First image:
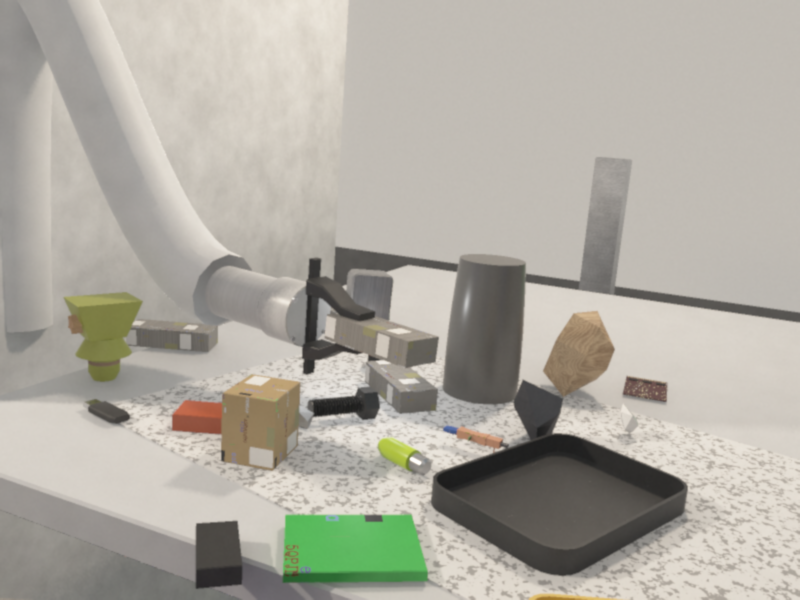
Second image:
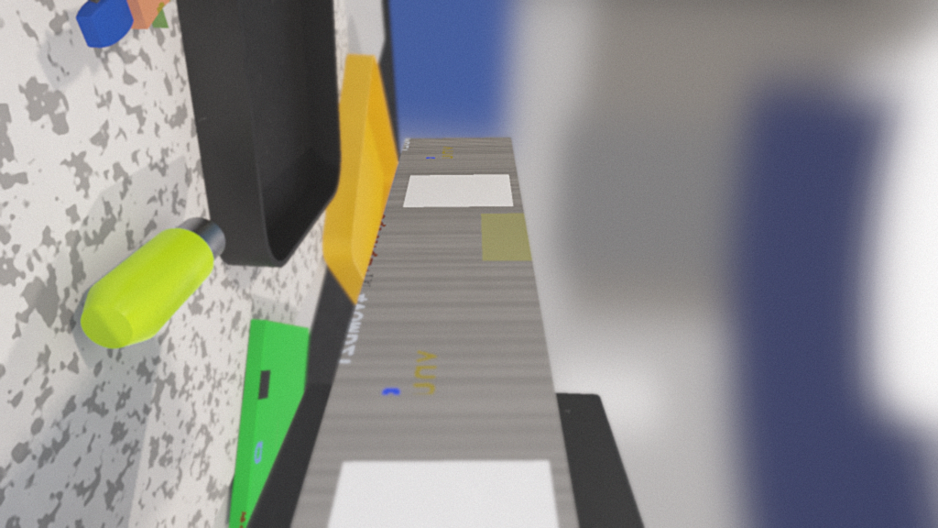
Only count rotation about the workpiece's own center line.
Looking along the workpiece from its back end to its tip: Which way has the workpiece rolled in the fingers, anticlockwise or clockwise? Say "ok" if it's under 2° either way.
anticlockwise
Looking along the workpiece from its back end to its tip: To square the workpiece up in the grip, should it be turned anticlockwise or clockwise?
clockwise
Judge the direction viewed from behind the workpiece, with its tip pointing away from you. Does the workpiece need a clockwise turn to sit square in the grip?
yes
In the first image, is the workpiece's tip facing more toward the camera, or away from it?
toward
